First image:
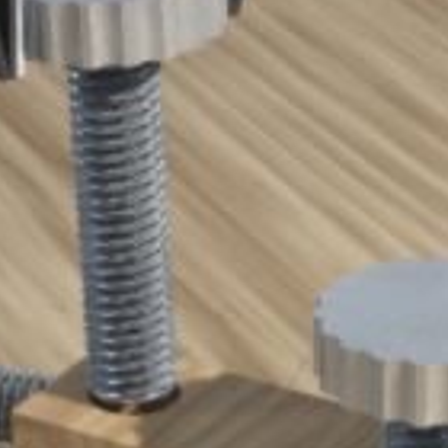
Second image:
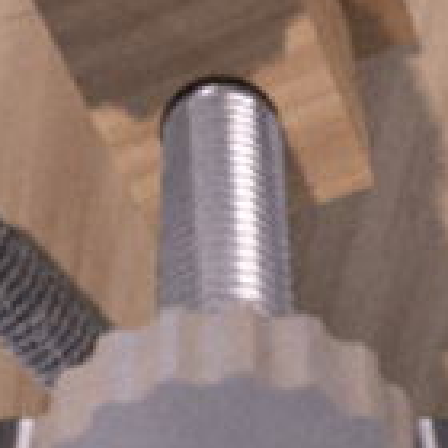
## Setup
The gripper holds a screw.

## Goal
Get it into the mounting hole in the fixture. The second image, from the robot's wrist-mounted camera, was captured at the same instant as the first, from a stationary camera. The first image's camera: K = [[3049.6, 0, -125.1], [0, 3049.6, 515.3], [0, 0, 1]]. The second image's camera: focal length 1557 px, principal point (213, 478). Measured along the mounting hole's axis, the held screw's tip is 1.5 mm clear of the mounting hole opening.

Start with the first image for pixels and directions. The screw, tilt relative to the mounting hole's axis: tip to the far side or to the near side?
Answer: near side

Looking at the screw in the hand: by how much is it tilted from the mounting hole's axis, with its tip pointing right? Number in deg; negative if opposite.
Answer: 2

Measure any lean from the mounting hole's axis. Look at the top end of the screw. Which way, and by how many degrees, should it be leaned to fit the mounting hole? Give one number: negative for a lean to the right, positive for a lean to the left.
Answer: -2°
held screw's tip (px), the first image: (133, 385)
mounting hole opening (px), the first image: (134, 392)
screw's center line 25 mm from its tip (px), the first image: (124, 253)
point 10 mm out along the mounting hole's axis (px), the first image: (132, 342)
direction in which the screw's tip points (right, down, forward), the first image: [0.10, 0.88, 0.47]
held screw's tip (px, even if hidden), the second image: (221, 138)
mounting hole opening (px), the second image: (220, 133)
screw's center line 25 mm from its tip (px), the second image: (223, 241)
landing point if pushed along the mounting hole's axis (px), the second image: (221, 133)
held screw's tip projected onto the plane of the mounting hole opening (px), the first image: (133, 393)
